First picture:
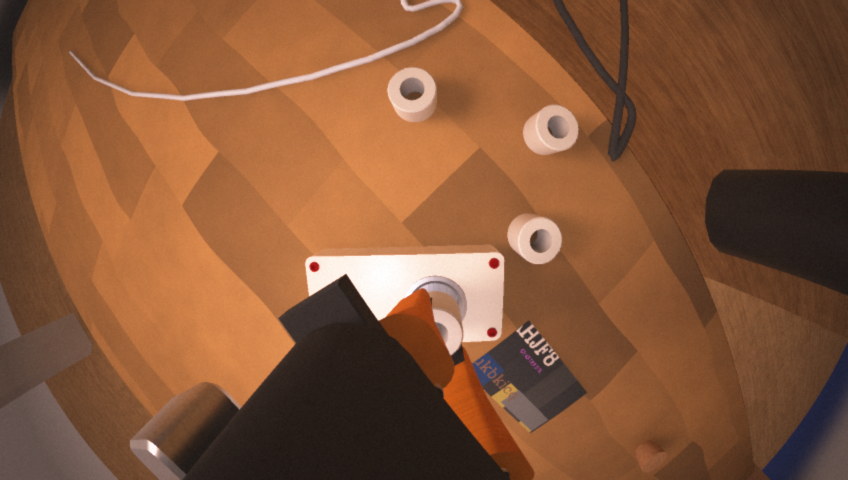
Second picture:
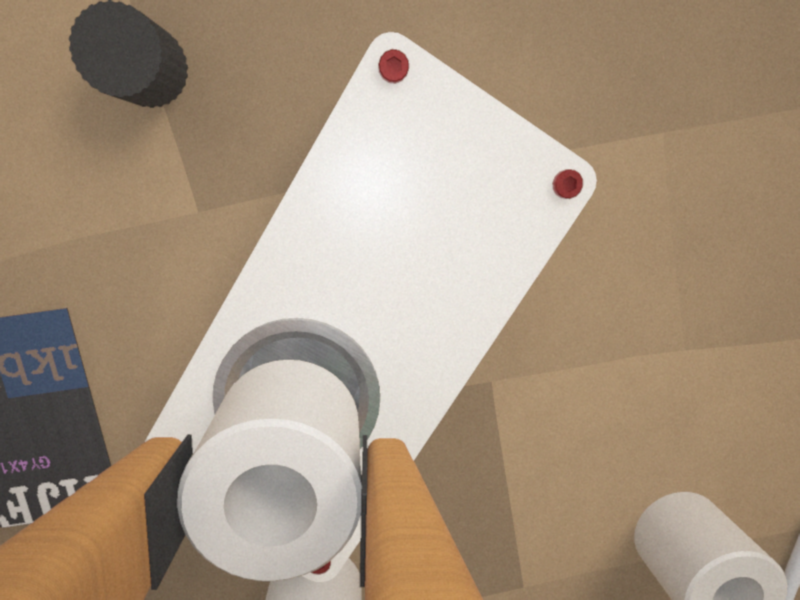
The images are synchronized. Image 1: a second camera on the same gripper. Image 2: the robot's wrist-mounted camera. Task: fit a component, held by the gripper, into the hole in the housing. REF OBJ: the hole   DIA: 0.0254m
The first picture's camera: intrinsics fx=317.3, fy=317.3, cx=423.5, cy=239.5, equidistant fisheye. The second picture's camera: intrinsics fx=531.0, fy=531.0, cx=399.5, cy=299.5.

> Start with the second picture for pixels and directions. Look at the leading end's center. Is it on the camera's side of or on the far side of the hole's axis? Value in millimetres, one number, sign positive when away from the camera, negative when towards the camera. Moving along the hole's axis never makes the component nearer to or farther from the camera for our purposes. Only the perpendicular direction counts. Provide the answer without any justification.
0.0

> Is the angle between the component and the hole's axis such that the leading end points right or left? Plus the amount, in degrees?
Left, 2°

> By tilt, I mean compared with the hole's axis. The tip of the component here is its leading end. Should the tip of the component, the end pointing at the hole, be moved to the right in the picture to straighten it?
Yes
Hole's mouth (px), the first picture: [435, 307]
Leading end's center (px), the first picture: [435, 315]
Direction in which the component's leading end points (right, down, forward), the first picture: [0.06, -0.12, 0.99]
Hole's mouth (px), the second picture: [297, 400]
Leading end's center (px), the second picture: [289, 425]
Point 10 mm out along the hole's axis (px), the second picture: [290, 421]
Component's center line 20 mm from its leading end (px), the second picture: [275, 486]
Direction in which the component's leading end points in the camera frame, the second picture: [-0.10, -0.22, 0.97]
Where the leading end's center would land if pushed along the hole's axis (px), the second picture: [297, 400]
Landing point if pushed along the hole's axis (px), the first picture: [435, 306]
